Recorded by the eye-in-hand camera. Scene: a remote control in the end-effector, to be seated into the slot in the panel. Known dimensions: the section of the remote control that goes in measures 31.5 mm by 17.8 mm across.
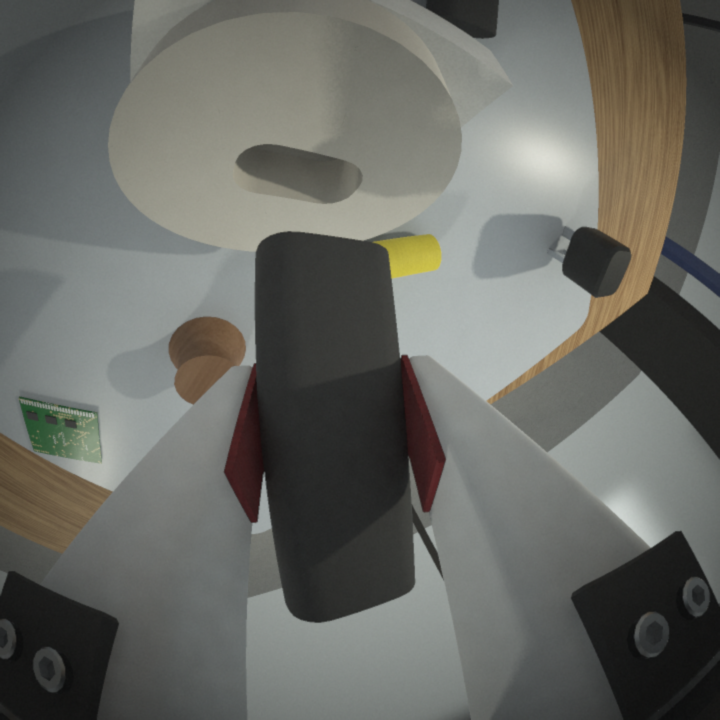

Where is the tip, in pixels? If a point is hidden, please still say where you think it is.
(323, 253)
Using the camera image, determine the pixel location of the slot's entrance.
(298, 176)
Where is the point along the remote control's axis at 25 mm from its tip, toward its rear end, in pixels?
(329, 357)
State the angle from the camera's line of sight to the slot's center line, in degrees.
49.7
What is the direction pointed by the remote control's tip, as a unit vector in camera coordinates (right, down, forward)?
[-0.08, -0.99, 0.12]
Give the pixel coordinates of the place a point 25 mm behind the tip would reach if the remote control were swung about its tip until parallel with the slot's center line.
(327, 357)
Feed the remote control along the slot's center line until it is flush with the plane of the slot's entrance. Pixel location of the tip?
(321, 180)
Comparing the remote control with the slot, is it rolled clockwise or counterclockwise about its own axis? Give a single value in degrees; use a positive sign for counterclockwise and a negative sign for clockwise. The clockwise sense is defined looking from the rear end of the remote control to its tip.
1.7
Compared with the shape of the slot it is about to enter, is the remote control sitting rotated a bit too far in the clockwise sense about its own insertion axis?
No
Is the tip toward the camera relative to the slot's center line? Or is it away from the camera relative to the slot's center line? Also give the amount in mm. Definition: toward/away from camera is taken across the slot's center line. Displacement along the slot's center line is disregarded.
2 mm away
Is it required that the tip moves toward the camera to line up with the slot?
yes
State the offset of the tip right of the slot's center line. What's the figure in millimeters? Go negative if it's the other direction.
6
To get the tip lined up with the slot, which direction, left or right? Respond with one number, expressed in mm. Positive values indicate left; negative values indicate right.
6
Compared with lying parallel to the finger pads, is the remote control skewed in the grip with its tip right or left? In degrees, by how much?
1.0° left
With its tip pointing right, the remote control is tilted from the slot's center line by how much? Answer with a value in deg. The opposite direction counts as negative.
-1.0
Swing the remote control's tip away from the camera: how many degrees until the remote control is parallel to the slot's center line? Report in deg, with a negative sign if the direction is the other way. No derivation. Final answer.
0.3
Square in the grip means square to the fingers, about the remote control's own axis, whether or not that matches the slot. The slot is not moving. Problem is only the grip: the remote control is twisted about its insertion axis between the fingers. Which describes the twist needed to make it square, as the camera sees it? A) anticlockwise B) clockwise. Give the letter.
A
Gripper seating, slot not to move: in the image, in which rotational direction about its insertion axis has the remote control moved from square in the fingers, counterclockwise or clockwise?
Clockwise
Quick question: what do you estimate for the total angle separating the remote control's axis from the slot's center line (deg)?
1.0
